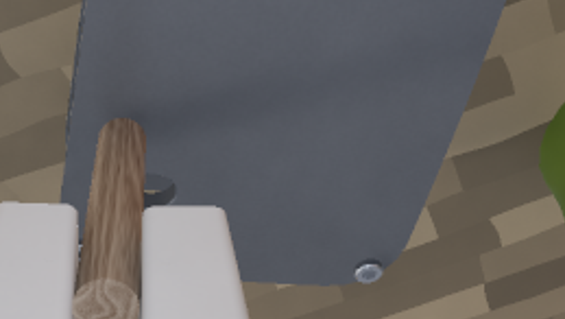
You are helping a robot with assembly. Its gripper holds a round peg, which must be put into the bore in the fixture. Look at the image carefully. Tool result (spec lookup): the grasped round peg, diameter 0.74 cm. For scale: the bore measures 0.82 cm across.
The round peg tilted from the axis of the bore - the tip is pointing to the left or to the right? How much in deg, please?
Right, 1°
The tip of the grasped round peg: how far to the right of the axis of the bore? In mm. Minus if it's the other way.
-4.7
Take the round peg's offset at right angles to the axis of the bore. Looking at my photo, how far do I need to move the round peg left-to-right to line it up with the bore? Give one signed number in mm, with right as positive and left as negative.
+4.7 mm
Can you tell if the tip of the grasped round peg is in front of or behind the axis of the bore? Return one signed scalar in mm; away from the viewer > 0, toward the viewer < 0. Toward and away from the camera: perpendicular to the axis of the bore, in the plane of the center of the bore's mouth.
-14.4
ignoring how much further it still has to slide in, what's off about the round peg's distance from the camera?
it's too close
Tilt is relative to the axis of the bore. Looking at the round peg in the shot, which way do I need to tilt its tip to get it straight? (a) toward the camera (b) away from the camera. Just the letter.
a
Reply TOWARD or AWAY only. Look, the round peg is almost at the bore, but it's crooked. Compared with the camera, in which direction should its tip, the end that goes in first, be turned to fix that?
TOWARD
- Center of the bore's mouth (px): (151, 192)
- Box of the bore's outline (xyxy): [126, 175, 175, 209]
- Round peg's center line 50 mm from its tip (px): (106, 298)
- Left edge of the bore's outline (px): (126, 192)
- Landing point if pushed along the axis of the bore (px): (122, 128)
